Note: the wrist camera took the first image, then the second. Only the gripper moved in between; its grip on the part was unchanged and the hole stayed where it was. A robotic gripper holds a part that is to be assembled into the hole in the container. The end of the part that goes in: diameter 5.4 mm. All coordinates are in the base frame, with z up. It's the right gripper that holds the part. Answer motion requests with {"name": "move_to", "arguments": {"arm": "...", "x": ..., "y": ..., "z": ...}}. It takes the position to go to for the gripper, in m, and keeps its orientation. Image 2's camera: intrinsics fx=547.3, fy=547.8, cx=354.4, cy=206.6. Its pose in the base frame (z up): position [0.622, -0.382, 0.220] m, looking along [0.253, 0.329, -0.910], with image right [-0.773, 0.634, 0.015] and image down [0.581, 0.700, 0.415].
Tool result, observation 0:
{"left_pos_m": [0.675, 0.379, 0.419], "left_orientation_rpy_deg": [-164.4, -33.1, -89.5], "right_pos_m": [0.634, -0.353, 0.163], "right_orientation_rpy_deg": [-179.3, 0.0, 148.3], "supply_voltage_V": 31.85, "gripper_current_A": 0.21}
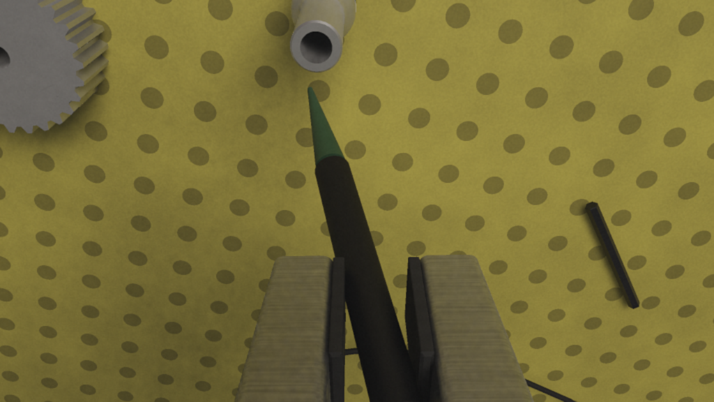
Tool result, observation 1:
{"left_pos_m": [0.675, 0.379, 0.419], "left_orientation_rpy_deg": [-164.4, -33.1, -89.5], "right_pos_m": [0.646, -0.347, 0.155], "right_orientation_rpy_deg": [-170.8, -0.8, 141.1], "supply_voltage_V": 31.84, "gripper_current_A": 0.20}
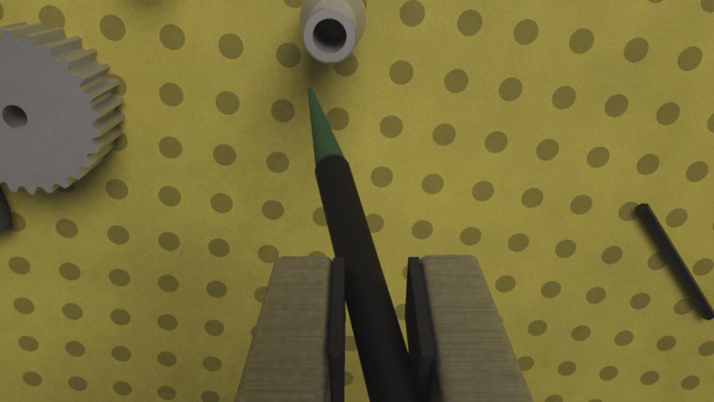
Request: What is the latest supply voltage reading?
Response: 31.84 V
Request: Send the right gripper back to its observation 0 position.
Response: {"name": "move_to", "arguments": {"arm": "right", "x": 0.634, "y": -0.353, "z": 0.163}}
